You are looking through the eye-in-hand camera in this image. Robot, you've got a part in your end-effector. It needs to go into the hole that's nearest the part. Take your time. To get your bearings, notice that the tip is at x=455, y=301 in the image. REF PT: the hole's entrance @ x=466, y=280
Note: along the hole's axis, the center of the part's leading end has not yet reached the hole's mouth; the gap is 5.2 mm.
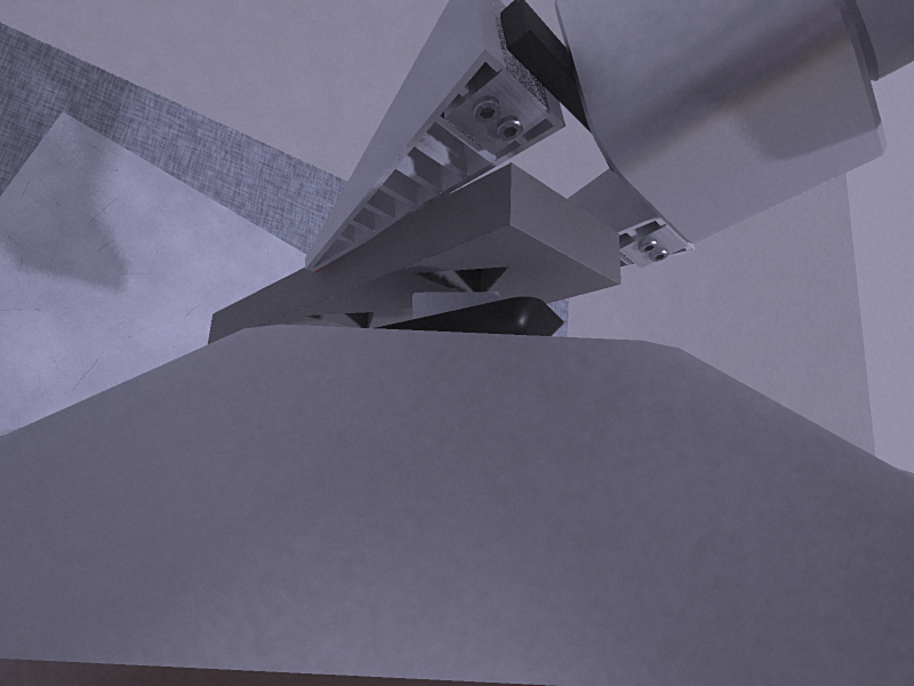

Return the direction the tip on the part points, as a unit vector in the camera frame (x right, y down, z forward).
[-0.03, -0.95, 0.31]

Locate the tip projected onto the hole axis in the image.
x=466, y=298

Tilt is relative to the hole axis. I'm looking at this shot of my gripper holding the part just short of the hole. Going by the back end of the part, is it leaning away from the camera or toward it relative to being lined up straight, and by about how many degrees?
Toward the camera, 2.8°

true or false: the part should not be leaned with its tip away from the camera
true

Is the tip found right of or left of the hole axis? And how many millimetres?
left, 3.1 mm

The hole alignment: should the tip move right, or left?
right

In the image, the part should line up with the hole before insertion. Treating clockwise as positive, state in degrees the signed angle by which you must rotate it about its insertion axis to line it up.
-18.4°

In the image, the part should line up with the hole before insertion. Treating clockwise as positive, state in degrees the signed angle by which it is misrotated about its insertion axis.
+18.4°

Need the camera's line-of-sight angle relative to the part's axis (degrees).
67.5°

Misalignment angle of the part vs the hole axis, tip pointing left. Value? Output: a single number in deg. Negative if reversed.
4.2

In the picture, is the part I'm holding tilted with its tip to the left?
Yes

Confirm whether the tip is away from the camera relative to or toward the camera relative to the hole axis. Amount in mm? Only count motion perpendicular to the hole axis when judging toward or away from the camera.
away, 3.1 mm

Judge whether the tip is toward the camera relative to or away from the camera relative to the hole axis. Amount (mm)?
away, 3.1 mm

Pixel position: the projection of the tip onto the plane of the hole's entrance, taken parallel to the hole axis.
x=456, y=284

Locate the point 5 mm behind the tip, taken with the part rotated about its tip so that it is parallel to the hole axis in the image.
x=454, y=317

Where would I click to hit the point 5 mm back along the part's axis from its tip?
x=455, y=317

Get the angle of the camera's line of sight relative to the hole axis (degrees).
68.1°

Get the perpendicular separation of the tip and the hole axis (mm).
4.4 mm
